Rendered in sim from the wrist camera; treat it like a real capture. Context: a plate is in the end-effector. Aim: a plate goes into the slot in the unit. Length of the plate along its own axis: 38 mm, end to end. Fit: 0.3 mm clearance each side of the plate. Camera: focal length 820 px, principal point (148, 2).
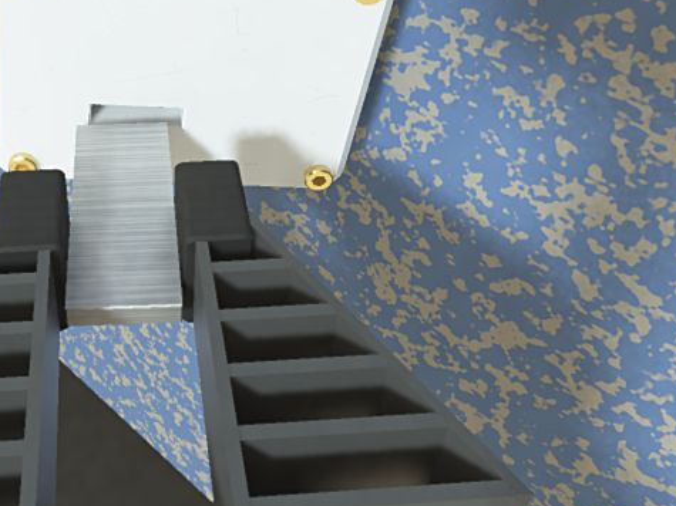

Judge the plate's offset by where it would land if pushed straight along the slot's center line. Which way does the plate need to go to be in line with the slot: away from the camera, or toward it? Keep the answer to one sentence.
It needs to go toward the camera.

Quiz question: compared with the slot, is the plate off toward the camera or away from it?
Away from it

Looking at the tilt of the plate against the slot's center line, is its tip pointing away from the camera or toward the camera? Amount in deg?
away, 2°

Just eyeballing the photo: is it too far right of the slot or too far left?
It's too far left.

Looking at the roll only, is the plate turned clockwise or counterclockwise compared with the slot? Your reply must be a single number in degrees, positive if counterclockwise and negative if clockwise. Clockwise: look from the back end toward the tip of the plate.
5

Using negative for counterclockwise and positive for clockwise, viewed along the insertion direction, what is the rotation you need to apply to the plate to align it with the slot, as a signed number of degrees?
+5°

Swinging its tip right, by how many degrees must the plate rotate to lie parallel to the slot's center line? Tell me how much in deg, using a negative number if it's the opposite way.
1
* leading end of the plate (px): (122, 131)
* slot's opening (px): (137, 116)
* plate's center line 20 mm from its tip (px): (123, 217)
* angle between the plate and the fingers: 2°
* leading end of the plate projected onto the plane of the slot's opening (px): (122, 121)
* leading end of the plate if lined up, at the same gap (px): (137, 126)
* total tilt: 2°
